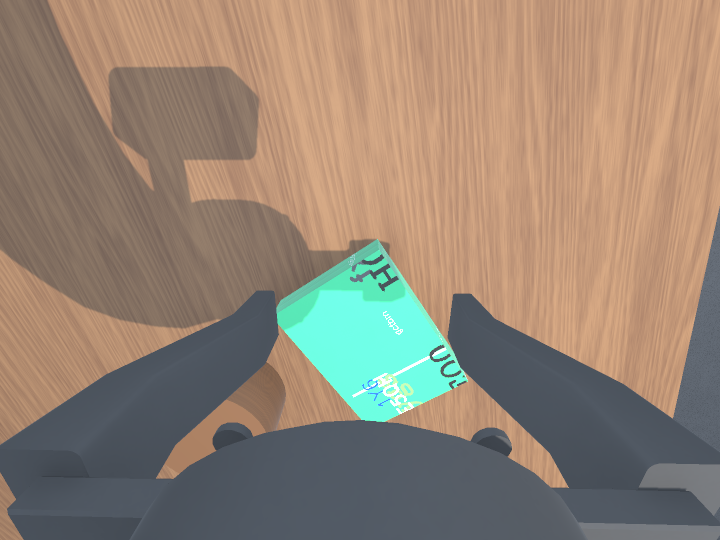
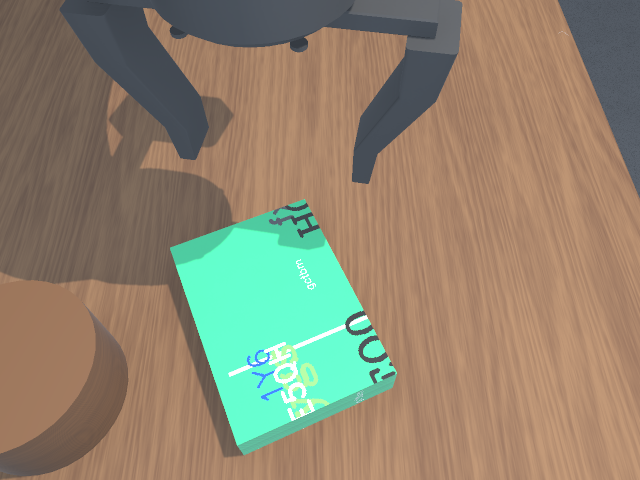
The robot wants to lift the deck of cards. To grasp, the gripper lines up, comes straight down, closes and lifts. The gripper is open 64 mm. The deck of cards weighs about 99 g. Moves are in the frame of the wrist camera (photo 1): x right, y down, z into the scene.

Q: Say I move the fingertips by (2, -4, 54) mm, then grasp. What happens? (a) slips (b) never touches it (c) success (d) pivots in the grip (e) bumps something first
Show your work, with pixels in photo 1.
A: Open fingertips: (306, 292) and (425, 293)
Their height above the table: 12 mm
Way in: a finger hits the deck of cards at (292, 312).
Answer: e

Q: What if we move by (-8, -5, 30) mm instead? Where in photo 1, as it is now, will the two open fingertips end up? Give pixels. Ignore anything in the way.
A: (277, 293) and (415, 295)

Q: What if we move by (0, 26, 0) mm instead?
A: (276, 384) and (450, 387)
